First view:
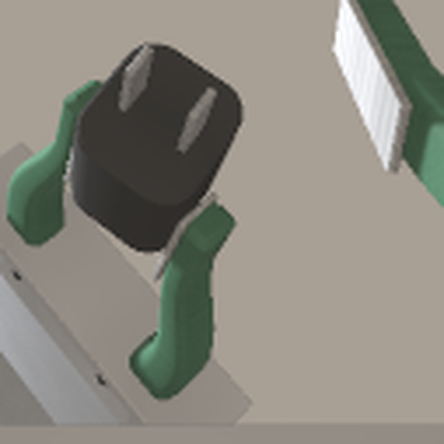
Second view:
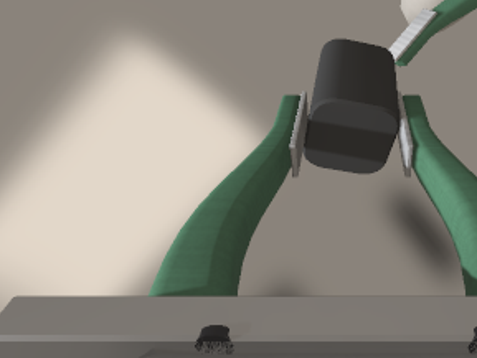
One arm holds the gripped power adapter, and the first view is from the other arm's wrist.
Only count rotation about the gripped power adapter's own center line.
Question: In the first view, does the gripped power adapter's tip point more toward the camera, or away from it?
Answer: Toward
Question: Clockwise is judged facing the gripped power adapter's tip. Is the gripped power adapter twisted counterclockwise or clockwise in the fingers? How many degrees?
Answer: Counterclockwise, 12°
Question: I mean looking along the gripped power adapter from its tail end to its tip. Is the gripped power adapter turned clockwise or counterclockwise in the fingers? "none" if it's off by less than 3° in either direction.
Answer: Clockwise
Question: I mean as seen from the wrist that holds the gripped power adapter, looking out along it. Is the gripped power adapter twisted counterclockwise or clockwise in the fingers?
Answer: Clockwise
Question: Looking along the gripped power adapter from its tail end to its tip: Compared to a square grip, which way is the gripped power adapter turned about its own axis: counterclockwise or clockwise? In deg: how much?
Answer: Clockwise, 12°
